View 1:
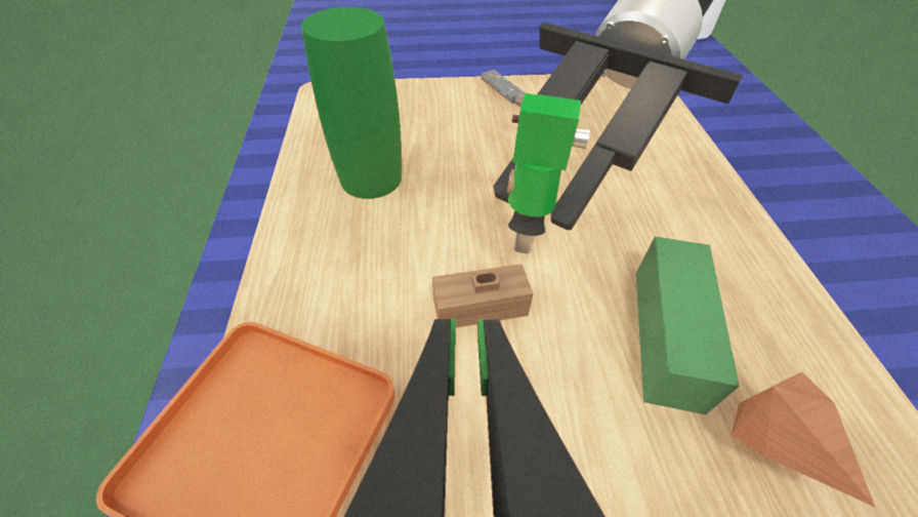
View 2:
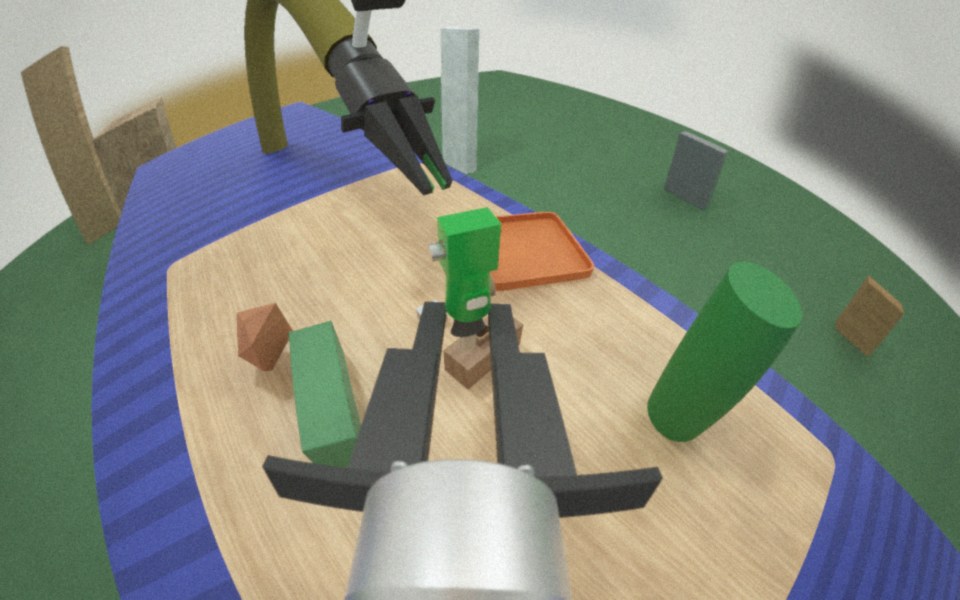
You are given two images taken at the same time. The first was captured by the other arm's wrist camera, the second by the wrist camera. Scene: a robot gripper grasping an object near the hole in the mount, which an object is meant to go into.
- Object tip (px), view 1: (522, 250)
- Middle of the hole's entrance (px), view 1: (486, 278)
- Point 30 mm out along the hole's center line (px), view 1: (489, 246)
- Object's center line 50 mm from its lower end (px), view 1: (534, 187)
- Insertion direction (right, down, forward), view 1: [-0.01, 0.64, 0.76]
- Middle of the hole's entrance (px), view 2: (482, 330)
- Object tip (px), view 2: (467, 347)
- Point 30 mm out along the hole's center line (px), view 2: (484, 301)
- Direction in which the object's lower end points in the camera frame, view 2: [-0.01, 0.70, 0.72]
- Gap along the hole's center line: 11.3 mm
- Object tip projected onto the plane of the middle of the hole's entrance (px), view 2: (467, 357)
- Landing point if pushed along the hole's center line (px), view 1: (520, 261)
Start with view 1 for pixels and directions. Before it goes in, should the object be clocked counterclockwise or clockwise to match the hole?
counterclockwise
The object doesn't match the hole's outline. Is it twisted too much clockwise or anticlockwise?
clockwise
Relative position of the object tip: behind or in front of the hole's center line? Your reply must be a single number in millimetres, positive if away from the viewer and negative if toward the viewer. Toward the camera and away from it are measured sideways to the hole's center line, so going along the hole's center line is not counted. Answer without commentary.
17.2
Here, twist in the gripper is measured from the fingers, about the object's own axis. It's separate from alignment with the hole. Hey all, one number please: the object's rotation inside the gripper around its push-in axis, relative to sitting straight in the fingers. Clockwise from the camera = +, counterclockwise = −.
-22°
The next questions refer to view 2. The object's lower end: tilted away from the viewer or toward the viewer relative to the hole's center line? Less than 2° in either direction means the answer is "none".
none
